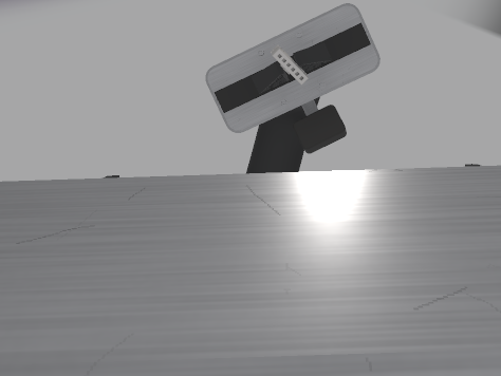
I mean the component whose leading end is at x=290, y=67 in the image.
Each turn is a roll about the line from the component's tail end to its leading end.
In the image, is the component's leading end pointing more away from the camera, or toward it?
toward
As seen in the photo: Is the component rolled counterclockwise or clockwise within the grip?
counterclockwise
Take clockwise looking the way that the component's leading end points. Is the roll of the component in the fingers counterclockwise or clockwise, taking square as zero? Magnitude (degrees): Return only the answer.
clockwise, 19°
